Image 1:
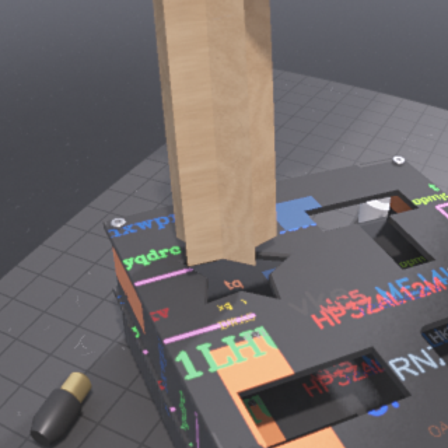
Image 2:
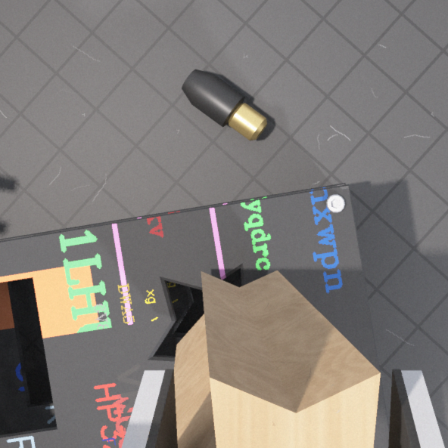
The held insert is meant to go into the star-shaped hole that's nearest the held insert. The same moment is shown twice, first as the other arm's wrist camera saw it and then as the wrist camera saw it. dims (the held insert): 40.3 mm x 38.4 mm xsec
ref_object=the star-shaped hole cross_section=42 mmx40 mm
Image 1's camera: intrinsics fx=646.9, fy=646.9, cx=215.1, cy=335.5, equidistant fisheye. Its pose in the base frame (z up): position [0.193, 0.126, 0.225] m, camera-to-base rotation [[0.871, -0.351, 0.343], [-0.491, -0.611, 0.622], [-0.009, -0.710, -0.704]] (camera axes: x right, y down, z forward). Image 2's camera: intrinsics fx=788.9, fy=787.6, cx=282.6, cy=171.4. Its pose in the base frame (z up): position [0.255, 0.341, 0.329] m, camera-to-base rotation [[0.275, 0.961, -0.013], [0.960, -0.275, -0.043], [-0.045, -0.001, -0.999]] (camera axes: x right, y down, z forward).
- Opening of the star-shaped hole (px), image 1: (237, 268)
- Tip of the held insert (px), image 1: (225, 243)
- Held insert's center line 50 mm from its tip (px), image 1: (217, 122)
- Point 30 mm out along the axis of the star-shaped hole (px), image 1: (238, 203)
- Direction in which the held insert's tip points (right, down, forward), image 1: [0.06, 0.81, 0.59]
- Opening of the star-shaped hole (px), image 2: (210, 327)
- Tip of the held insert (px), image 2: (239, 323)
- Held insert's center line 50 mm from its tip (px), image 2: (250, 355)
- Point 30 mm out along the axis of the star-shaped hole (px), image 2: (196, 347)
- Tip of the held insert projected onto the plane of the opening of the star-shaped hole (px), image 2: (240, 320)
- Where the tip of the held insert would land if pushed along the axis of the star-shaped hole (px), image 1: (225, 254)
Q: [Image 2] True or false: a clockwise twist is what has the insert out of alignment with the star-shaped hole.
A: True
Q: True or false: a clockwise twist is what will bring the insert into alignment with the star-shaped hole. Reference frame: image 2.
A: False
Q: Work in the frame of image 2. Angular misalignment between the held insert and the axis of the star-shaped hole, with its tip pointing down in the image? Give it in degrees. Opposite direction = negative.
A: 1
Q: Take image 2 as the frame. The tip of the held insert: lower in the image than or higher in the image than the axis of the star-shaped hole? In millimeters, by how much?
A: Higher, 2.4 mm
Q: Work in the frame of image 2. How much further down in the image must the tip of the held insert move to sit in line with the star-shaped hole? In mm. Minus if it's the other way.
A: 2.4
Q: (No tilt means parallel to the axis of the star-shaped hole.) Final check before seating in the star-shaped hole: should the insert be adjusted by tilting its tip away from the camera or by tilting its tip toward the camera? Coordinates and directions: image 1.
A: It should be adjusted by tilting its tip 8° away from the camera.
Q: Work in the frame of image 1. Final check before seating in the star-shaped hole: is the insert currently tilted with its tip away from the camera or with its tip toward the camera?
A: It is tilted with its tip 8° toward the camera.
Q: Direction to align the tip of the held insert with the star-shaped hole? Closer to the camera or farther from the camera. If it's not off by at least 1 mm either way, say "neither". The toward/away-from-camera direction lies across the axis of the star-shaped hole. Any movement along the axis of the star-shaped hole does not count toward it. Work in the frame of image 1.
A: Closer
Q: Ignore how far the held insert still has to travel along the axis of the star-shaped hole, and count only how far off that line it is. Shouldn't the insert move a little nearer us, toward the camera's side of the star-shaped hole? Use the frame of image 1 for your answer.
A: Yes
